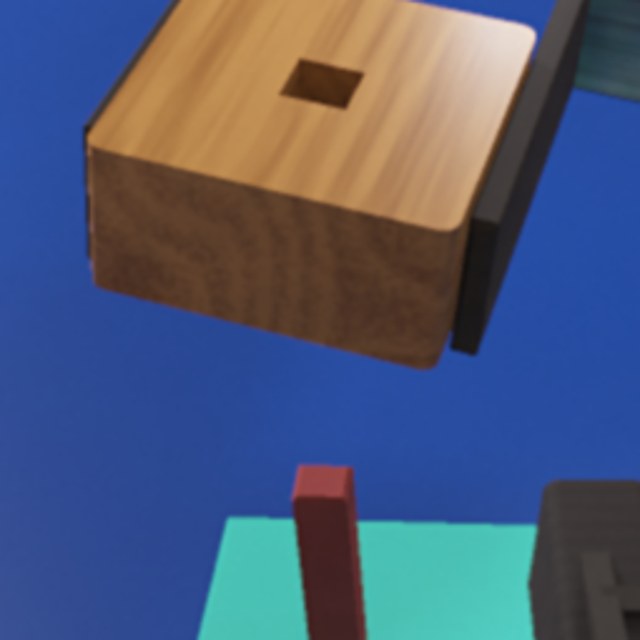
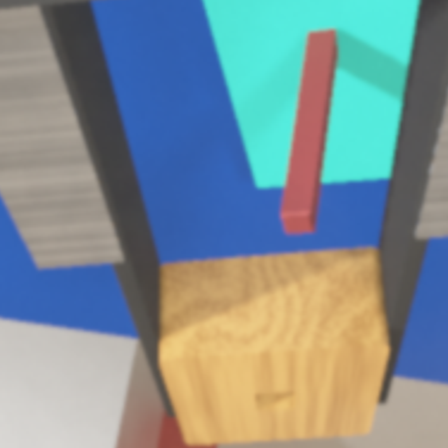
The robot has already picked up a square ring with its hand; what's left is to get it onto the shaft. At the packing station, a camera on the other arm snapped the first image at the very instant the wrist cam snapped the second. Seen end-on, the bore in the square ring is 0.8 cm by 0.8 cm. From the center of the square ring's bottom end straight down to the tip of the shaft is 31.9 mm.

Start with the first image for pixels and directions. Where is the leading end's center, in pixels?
(311, 223)

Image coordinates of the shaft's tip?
(322, 480)

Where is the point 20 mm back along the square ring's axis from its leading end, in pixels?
(322, 85)

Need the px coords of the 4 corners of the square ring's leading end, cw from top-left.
(207, 95), (514, 166), (434, 376), (87, 287)

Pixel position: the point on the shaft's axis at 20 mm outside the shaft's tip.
(309, 355)

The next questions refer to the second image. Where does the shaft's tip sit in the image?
(297, 224)

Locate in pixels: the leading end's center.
(270, 313)

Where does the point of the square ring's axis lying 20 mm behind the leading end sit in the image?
(275, 399)

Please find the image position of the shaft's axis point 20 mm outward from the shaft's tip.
(287, 296)

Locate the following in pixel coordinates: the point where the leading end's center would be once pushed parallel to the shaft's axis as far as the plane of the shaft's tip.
(288, 191)

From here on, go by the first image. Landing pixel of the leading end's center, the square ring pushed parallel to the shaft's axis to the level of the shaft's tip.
(330, 427)

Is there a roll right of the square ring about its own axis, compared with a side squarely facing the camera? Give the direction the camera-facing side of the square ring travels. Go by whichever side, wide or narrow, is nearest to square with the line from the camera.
no

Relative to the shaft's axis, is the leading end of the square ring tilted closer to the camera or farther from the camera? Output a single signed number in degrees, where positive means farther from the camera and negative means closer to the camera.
6.6

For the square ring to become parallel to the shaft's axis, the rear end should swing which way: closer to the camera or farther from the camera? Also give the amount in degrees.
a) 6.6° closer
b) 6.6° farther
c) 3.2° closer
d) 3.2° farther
b

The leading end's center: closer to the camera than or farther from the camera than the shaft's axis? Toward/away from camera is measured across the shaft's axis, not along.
farther

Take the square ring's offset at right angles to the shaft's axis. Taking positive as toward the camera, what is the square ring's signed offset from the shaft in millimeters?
-10.7 mm

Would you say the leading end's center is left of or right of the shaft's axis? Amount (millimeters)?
right, 1.8 mm

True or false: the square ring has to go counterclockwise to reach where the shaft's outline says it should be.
True.

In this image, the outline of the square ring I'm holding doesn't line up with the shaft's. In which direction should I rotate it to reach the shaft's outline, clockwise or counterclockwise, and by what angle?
Counterclockwise, 9.8°.
